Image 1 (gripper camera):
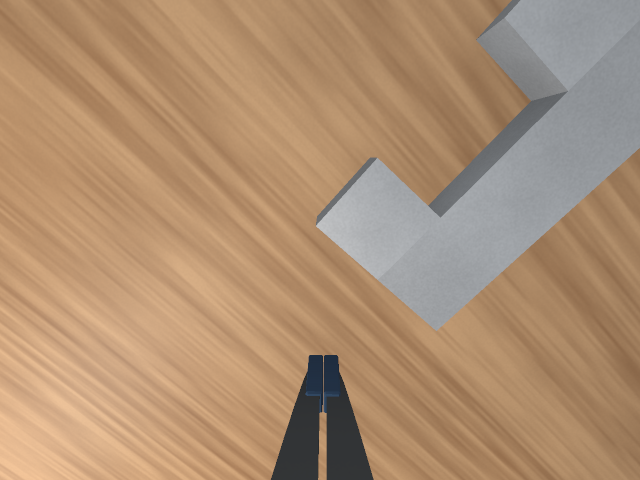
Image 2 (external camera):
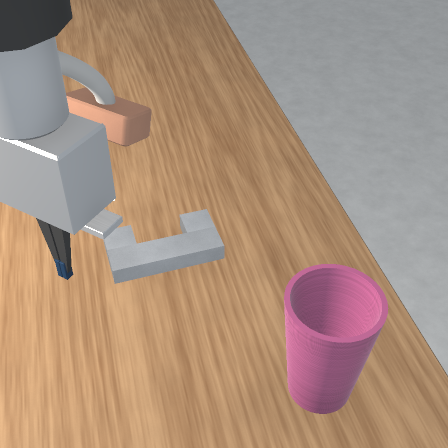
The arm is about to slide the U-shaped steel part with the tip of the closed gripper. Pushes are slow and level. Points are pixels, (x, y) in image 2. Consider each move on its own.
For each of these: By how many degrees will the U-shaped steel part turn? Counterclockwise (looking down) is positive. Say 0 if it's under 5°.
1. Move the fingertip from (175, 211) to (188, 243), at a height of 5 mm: -27
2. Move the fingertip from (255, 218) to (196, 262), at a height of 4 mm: -19
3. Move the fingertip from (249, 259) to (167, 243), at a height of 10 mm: 24
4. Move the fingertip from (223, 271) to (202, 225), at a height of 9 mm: 34
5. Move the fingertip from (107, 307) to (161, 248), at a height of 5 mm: -24
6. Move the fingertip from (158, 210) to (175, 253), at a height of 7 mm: -19
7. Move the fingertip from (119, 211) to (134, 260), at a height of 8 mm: 35
